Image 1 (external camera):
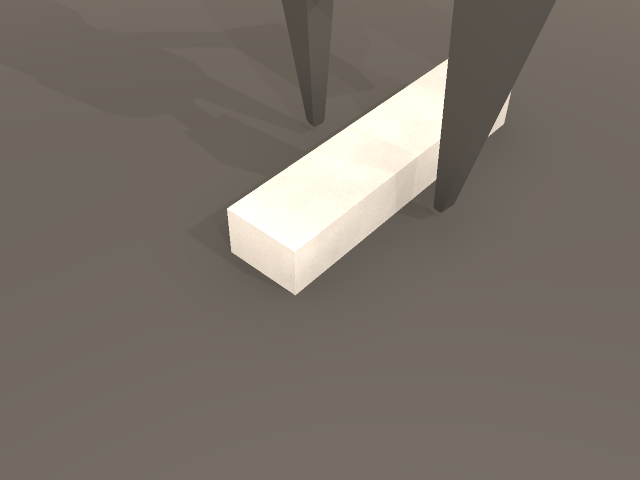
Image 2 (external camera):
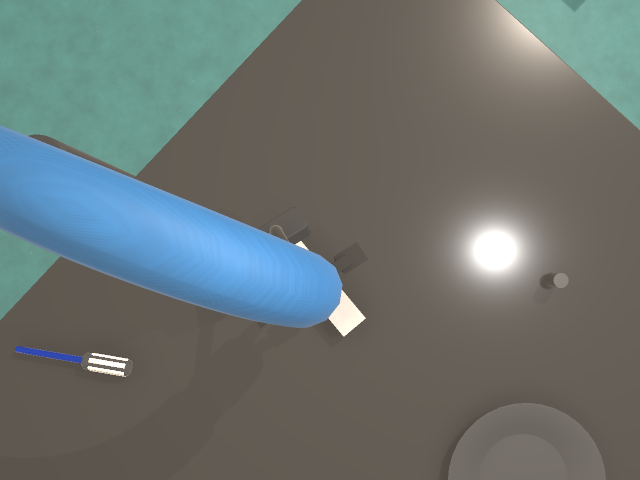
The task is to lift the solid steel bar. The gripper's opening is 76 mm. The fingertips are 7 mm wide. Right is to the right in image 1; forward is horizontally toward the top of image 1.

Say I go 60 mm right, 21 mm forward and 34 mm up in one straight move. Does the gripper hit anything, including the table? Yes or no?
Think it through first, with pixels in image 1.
Path of the gripper's tip: [375, 162] to [516, 72]
Height above the table: 6 mm to 40 mm
Nothing is in the way.
Answer: No
